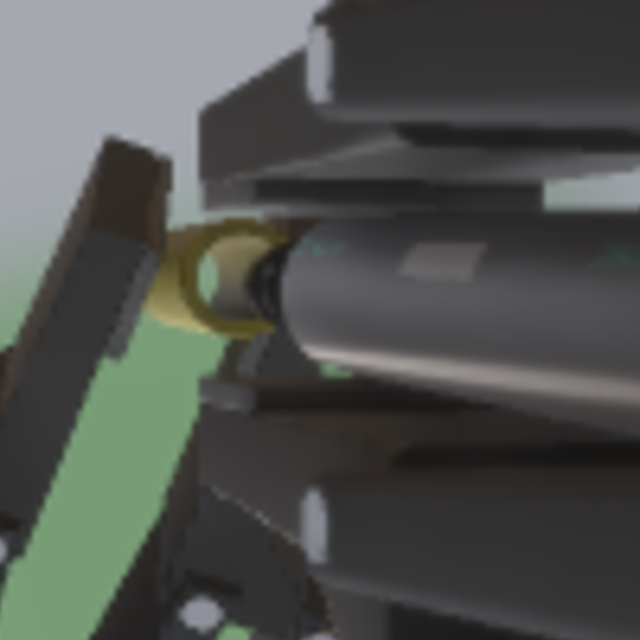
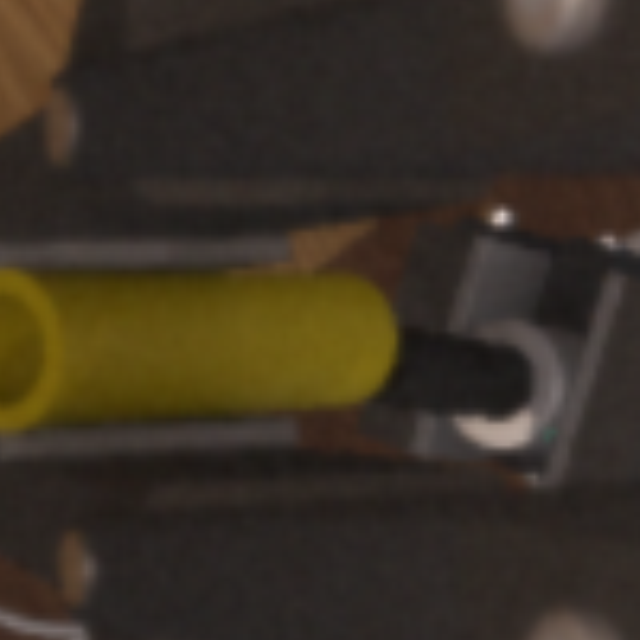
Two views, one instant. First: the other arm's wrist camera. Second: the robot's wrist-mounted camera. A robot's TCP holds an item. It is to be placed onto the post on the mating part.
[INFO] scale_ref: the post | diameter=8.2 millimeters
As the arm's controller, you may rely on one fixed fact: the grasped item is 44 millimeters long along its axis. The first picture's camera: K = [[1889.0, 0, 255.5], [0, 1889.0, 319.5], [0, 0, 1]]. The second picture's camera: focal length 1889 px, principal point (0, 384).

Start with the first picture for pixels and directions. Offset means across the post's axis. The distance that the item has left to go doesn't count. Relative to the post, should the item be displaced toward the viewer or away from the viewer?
Away from the viewer
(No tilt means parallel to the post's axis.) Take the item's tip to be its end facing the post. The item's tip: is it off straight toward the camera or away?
Toward, by 6°.
